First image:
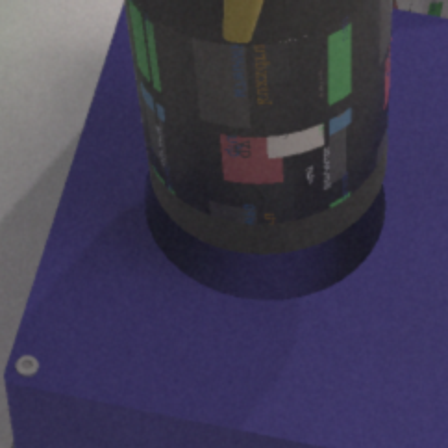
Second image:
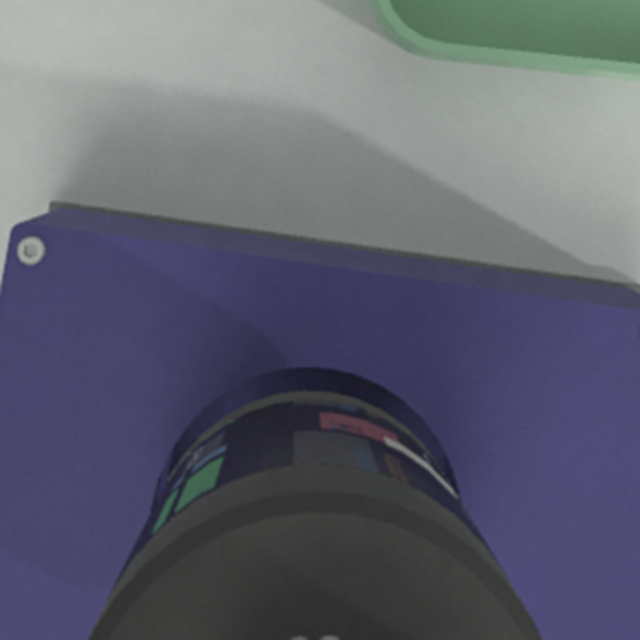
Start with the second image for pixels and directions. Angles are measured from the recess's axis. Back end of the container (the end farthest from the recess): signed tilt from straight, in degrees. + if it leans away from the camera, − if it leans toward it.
-6°
